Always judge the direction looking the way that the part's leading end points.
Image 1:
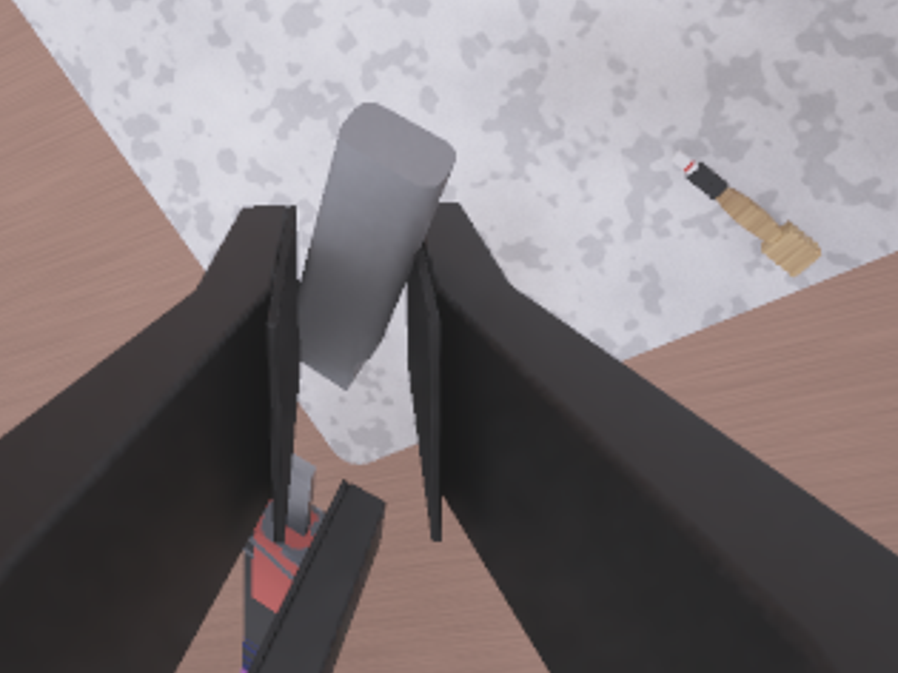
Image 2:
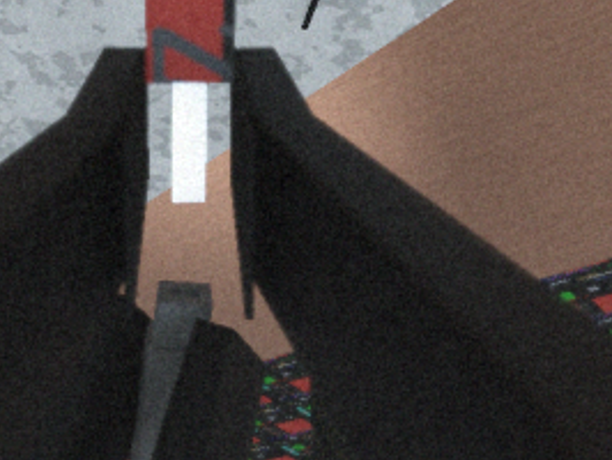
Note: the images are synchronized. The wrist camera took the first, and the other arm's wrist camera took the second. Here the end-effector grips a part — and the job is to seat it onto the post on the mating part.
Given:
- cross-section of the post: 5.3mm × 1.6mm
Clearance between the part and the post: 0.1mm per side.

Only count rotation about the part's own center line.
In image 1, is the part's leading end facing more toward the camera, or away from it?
away
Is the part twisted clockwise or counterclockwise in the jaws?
clockwise
